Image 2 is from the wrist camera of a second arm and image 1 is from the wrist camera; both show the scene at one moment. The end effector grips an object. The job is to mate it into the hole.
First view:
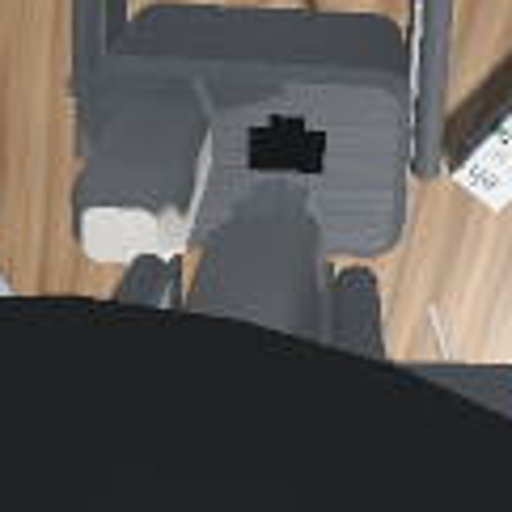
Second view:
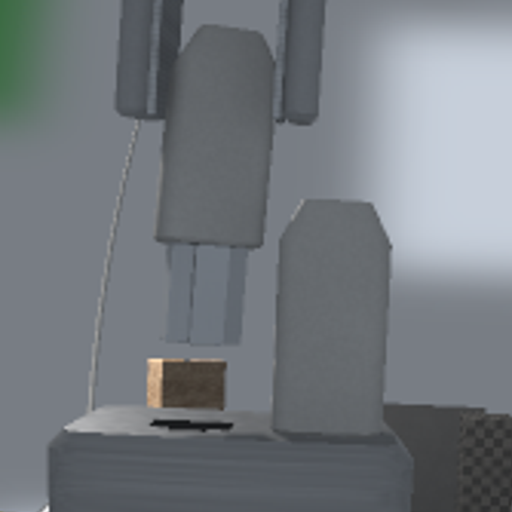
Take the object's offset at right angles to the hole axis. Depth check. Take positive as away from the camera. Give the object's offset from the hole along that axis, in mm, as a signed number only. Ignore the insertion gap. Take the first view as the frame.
+5.3
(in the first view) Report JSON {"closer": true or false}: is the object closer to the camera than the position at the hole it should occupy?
{"closer": false}
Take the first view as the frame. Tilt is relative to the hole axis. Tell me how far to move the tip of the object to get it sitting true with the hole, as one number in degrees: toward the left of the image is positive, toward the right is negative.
2°
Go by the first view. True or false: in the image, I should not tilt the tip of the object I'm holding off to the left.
False
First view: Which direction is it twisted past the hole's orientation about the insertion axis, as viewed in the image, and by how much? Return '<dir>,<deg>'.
counterclockwise,18
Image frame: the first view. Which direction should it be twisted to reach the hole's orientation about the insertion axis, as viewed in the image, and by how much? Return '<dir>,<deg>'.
clockwise,18
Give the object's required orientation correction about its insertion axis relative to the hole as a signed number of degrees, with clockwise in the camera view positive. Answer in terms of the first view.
18°
